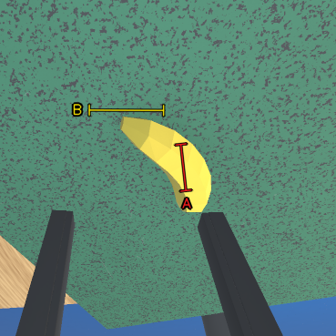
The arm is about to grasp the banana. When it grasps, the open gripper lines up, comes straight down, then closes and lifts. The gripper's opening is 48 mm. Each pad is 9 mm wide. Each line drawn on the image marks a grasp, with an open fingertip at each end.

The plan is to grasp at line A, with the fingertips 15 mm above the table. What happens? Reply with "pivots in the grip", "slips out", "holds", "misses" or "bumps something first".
bumps something first
